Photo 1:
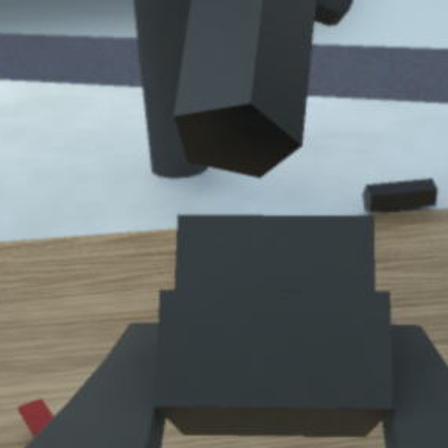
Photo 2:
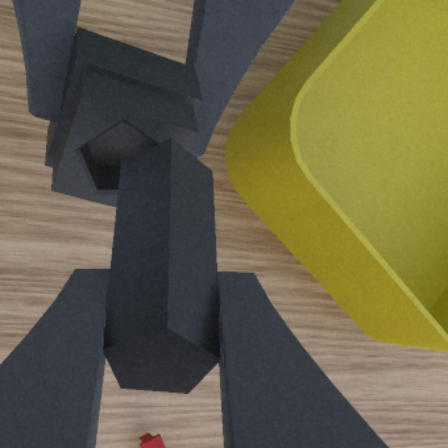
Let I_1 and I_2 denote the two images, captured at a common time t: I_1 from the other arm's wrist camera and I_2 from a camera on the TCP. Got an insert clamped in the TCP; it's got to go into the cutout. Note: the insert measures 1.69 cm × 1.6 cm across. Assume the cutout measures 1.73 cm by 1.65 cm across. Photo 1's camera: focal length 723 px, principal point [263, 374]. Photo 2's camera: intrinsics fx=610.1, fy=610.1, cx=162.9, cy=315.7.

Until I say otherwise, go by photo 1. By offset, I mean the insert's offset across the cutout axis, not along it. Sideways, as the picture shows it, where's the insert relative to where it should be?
Too far left
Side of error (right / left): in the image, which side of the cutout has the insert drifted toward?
Left
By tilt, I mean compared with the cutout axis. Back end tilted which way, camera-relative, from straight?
Away from the camera.
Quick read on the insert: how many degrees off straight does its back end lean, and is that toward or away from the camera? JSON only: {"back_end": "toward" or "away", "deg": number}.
{"back_end": "away", "deg": 3}
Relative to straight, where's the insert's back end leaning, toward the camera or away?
It's leaning away from the camera.
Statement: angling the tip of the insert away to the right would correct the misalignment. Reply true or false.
true
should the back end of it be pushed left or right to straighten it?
left
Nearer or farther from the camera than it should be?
nearer
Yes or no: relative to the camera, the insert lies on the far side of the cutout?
No
